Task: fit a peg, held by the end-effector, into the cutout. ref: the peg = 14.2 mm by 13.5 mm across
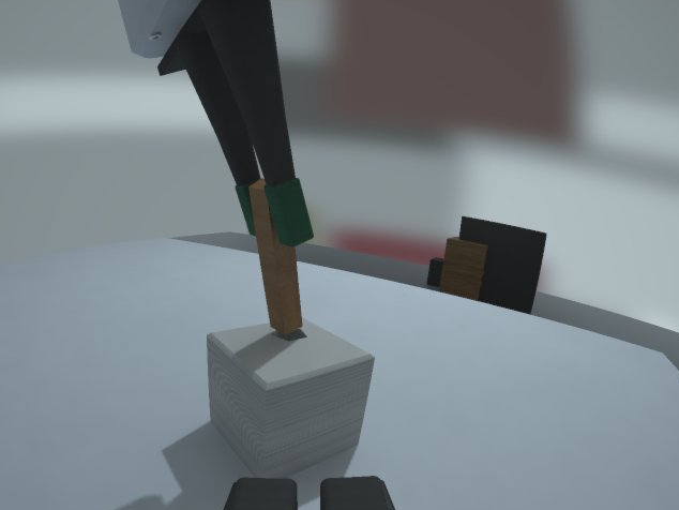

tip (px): (287, 323)
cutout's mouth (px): (289, 333)
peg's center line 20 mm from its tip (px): (282, 285)
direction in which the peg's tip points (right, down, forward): [0.08, 0.79, 0.61]
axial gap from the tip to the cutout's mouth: 5.0 mm
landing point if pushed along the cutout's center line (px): (286, 333)
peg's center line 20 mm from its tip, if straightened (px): (289, 279)

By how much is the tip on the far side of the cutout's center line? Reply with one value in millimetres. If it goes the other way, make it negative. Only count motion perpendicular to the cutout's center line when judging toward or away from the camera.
-0.5

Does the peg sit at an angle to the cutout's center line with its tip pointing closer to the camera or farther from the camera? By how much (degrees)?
19 degrees farther

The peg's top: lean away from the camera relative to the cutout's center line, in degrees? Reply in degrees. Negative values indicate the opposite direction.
-19

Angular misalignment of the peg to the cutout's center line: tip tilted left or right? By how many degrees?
9 degrees right

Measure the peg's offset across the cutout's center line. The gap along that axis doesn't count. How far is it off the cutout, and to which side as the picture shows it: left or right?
1.4 mm to the left

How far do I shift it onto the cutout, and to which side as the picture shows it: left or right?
1.4 mm to the right

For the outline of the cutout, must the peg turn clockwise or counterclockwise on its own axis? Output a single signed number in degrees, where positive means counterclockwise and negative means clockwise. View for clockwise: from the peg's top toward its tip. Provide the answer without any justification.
+3
